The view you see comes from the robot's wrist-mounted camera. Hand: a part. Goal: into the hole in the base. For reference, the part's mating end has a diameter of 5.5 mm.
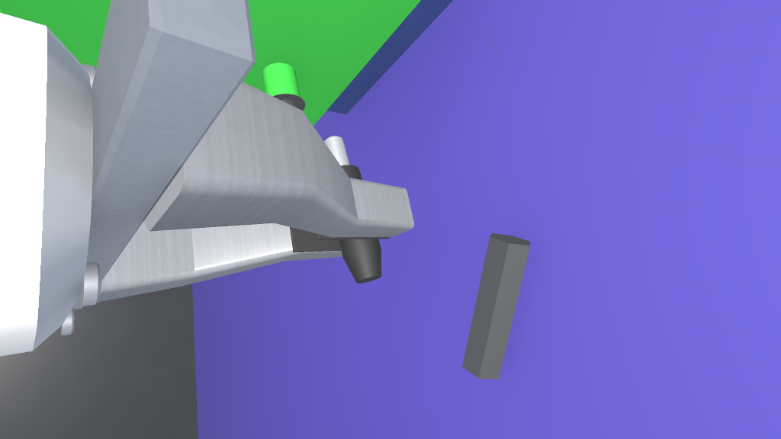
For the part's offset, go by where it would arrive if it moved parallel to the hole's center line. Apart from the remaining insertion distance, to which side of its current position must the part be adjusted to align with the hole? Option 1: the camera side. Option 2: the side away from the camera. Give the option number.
1
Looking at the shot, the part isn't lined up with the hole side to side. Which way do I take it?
Left
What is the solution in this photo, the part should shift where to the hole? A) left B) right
A
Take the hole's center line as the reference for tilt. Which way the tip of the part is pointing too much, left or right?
It points too much to the left.
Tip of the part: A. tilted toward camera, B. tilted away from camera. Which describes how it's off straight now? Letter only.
B
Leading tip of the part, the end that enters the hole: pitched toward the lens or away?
Away
